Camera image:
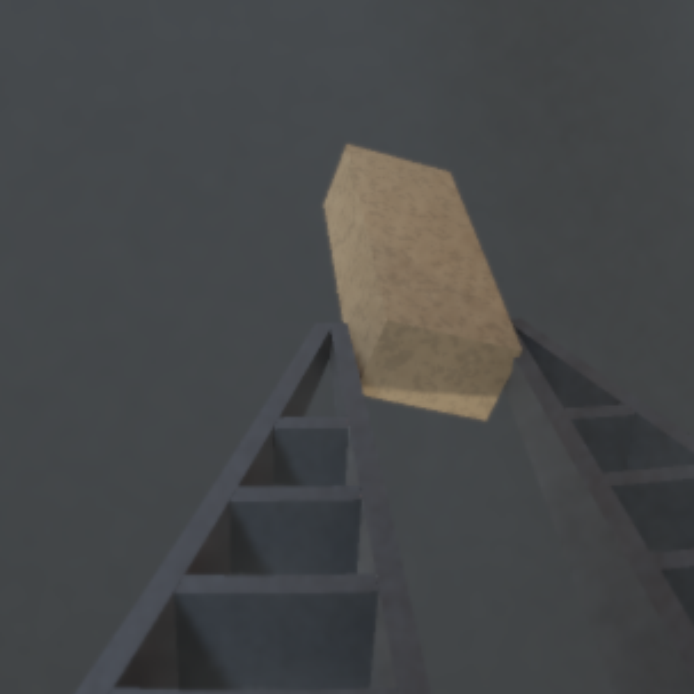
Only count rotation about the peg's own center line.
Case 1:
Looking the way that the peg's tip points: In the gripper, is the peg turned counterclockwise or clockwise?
clockwise

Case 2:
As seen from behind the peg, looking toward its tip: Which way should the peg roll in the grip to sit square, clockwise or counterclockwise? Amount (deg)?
counterclockwise, 17°
